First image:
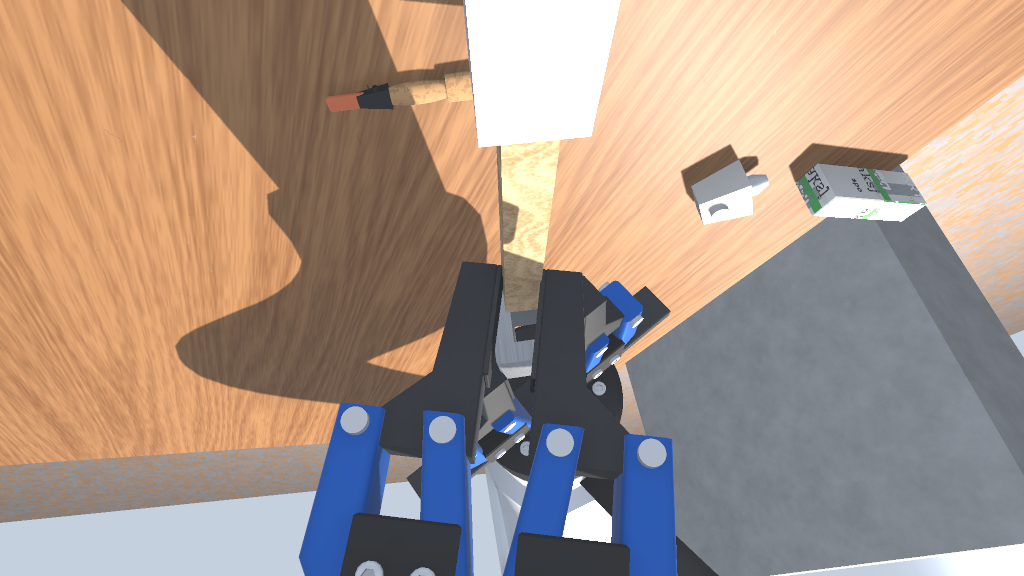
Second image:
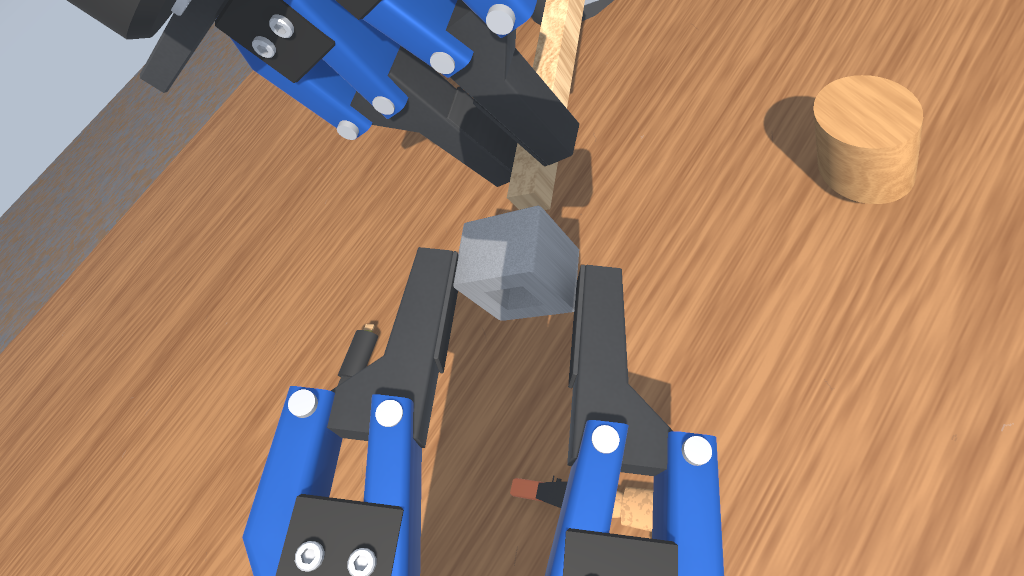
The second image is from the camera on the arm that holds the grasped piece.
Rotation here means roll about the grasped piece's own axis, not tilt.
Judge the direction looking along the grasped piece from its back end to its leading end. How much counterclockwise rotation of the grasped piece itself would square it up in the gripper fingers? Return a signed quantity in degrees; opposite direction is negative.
-31.1

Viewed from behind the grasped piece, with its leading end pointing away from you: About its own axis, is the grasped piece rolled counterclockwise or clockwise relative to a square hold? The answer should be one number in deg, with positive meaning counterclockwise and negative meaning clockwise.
31.1

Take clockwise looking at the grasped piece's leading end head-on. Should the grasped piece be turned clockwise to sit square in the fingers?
no

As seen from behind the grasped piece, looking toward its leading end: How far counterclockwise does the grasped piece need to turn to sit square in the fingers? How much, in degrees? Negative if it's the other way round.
-31.1
